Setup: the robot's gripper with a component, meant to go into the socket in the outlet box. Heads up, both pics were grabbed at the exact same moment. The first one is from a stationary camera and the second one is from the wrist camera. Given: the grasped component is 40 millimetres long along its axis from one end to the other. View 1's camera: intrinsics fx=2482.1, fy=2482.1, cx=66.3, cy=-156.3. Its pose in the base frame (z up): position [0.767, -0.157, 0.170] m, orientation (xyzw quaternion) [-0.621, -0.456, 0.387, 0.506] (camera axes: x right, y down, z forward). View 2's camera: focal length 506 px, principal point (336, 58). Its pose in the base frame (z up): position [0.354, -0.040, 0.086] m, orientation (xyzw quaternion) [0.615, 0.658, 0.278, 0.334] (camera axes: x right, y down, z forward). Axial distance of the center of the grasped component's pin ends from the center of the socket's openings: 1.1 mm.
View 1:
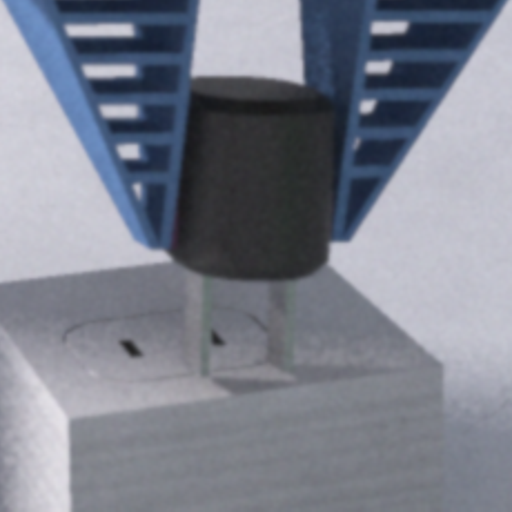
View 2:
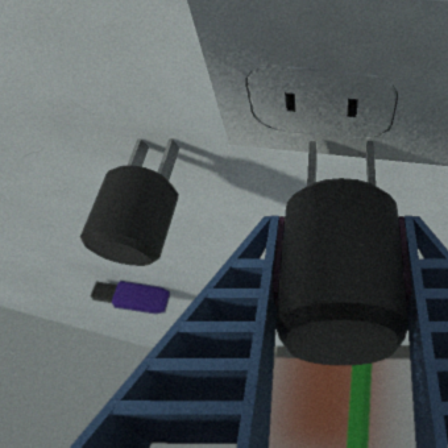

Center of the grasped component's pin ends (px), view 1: (238, 370)
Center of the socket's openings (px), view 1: (172, 342)
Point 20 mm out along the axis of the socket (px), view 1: (170, 212)
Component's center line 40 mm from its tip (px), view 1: (248, 89)
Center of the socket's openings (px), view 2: (321, 105)
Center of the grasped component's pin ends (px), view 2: (341, 148)
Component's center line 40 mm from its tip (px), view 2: (342, 343)
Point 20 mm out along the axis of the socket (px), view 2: (308, 198)
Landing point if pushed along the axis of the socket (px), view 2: (341, 144)
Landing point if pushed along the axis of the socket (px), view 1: (238, 377)
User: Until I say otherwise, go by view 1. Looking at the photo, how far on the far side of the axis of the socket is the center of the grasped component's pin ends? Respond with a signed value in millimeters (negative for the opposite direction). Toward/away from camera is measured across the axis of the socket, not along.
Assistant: -12.8
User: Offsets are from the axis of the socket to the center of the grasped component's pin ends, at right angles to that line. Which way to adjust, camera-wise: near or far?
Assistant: Far.
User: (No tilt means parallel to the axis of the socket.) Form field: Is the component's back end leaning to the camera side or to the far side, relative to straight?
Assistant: The back end leans 8.5° to the far side.
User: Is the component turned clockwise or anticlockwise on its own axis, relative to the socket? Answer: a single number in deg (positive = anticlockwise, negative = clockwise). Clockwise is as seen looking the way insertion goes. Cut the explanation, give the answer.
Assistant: +2.1
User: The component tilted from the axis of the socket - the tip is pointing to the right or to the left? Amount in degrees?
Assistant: Left, 2.5 deg
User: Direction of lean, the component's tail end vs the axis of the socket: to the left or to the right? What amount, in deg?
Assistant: Right, 2.5 deg
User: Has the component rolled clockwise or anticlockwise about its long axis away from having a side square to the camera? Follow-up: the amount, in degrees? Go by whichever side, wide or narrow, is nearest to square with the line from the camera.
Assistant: Anticlockwise, 23.0 deg
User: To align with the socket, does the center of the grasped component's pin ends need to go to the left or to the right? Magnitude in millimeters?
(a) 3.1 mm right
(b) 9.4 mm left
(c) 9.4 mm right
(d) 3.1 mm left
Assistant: b
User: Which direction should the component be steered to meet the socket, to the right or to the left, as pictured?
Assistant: It should be steered to the left.
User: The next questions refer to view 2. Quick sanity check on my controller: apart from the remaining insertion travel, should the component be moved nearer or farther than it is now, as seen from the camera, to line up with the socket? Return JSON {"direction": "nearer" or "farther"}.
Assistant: {"direction": "nearer"}
